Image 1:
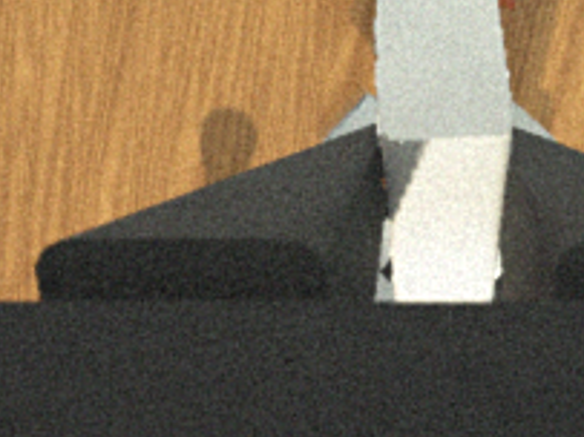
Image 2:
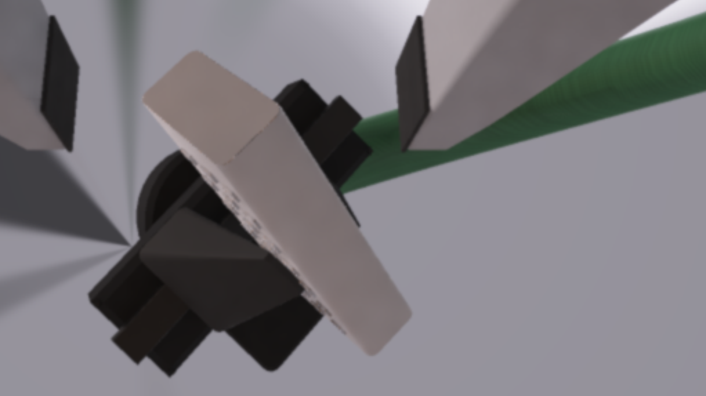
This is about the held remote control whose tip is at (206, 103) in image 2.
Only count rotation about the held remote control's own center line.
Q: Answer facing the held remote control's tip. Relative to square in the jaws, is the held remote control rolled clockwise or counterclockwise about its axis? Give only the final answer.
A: clockwise
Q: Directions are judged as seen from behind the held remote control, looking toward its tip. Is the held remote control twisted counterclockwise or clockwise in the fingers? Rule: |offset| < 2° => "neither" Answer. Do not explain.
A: counterclockwise
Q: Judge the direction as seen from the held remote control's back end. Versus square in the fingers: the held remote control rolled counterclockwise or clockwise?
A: counterclockwise
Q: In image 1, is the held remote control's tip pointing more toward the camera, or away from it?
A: away
